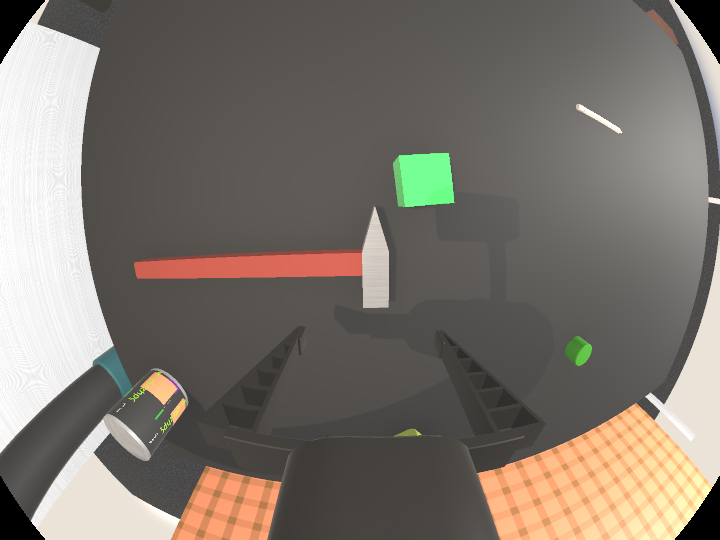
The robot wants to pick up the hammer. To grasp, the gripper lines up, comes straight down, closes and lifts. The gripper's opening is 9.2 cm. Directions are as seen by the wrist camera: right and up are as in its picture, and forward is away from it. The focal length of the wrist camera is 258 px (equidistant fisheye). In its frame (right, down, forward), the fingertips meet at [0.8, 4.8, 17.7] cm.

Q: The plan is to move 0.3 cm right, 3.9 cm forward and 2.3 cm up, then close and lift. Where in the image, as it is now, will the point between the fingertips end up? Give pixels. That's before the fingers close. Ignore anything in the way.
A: [373, 298]

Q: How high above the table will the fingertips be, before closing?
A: 1.2 cm

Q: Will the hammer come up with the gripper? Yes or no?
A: Yes
